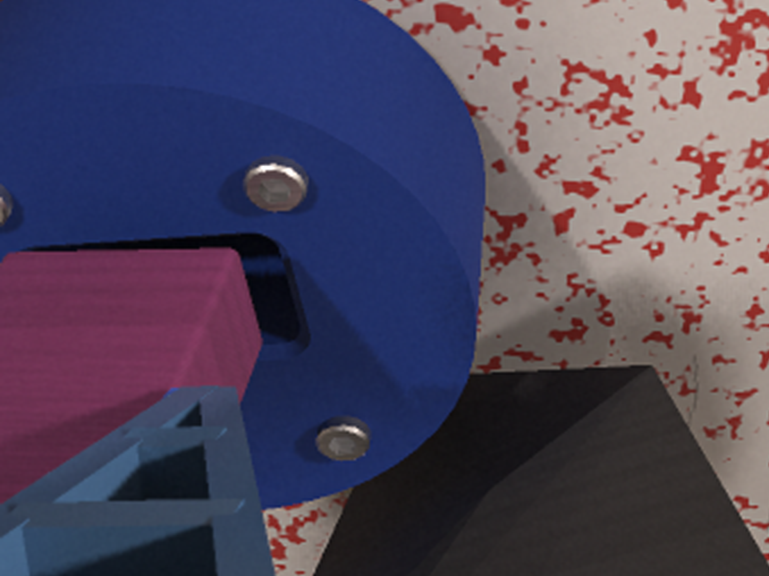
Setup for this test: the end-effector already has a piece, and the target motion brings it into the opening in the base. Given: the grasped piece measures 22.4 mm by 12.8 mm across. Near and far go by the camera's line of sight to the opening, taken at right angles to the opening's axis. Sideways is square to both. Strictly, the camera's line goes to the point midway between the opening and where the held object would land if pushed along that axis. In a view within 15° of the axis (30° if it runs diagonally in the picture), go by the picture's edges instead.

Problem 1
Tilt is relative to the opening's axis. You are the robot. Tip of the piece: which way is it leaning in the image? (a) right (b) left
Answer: a
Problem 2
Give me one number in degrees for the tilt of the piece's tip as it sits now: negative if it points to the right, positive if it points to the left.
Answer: -5°
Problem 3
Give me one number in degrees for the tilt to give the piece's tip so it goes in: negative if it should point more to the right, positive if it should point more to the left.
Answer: +5°
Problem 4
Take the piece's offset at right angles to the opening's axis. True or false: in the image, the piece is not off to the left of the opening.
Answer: False
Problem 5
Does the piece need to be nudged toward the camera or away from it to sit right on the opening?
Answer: Away from it
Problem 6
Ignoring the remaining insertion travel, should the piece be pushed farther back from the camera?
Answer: Yes.
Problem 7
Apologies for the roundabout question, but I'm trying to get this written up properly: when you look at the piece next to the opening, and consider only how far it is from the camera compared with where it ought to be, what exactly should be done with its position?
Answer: Move it farther from the camera
